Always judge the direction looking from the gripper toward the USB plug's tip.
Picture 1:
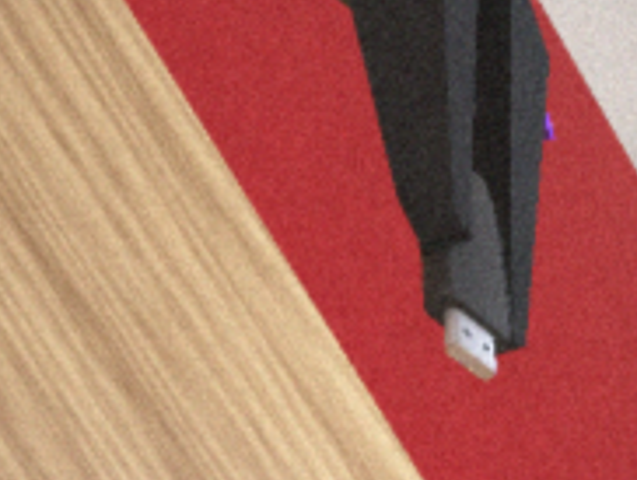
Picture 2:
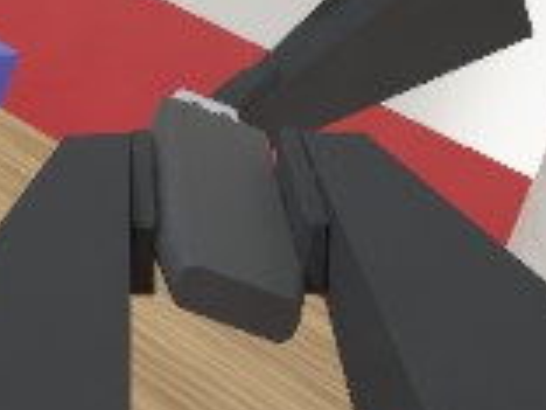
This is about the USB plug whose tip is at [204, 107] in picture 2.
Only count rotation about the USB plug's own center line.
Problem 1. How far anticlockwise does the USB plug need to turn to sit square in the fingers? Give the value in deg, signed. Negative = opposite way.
+22.8
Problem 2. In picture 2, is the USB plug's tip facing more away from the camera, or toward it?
away
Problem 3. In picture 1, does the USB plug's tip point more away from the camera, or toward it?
toward
